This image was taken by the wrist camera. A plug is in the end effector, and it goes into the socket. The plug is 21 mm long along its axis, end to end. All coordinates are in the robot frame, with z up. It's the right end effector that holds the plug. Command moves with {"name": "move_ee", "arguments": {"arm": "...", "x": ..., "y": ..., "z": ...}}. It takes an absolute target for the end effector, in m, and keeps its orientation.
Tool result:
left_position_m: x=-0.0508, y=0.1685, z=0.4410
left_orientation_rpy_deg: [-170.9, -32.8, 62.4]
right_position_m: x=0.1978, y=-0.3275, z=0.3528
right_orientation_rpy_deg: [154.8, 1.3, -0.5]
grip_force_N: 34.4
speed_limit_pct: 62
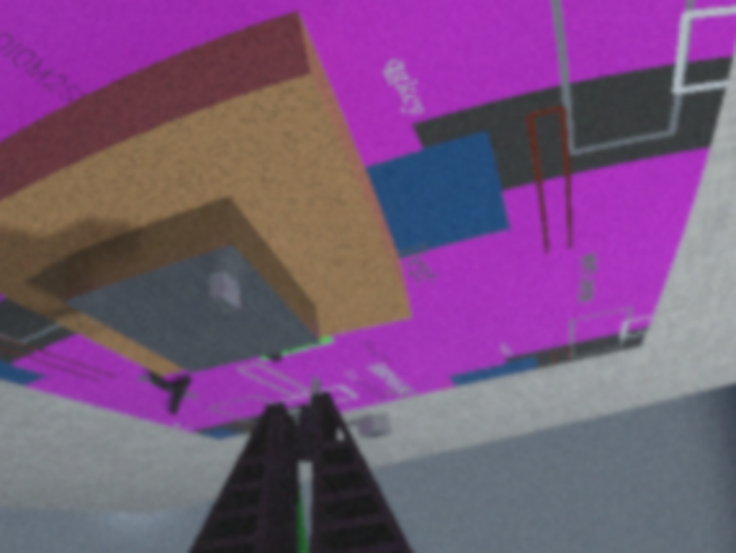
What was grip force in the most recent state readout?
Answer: 34.4 N
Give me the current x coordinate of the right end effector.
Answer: 0.1978 m
